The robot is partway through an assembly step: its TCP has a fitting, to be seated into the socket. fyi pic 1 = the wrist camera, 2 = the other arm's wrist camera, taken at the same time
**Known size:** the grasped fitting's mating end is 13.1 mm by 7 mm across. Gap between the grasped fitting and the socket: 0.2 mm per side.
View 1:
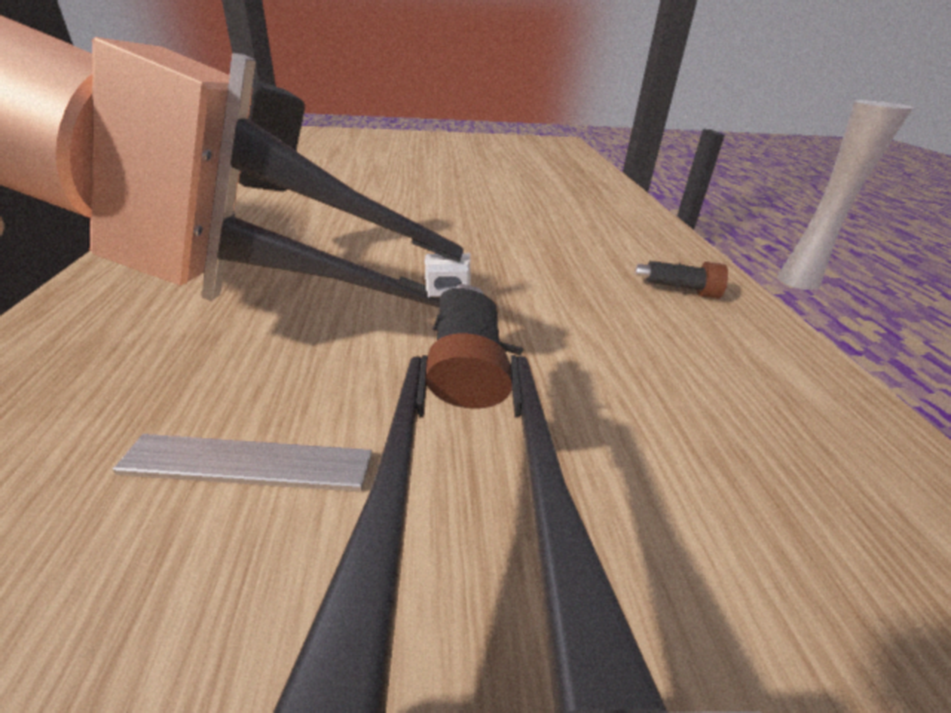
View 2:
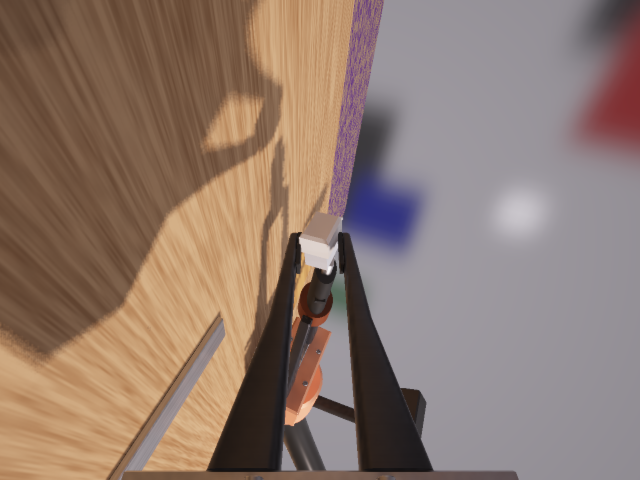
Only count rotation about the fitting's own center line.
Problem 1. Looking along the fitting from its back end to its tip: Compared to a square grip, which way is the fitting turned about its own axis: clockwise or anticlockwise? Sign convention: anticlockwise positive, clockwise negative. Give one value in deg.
-19
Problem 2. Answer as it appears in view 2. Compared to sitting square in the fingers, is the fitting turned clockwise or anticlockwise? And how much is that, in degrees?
anticlockwise, 19°
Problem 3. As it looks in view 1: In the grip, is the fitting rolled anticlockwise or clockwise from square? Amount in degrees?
clockwise, 19°
